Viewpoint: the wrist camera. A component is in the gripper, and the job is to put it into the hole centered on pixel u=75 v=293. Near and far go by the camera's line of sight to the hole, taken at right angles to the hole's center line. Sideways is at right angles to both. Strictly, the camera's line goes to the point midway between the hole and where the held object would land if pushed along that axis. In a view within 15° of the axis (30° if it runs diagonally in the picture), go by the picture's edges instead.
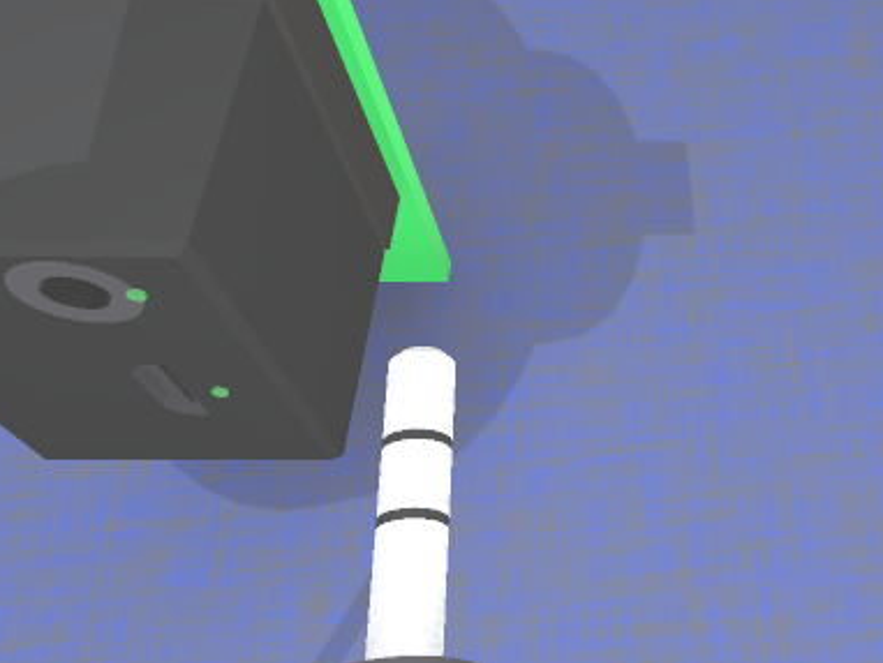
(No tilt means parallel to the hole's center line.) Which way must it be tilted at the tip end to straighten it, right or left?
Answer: right
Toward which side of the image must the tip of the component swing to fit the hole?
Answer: Right
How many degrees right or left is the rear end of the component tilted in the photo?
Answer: 5.1° right.
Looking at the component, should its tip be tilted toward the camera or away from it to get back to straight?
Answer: toward
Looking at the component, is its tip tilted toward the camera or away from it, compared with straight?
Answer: away
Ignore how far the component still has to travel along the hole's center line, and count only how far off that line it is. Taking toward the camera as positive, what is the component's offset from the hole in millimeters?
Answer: 20 mm
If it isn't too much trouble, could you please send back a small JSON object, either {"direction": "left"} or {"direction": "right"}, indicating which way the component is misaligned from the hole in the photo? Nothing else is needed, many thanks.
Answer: {"direction": "right"}
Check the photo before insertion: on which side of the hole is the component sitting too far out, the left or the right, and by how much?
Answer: The right, 33 mm
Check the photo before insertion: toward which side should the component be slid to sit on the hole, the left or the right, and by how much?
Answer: The left, 33 mm
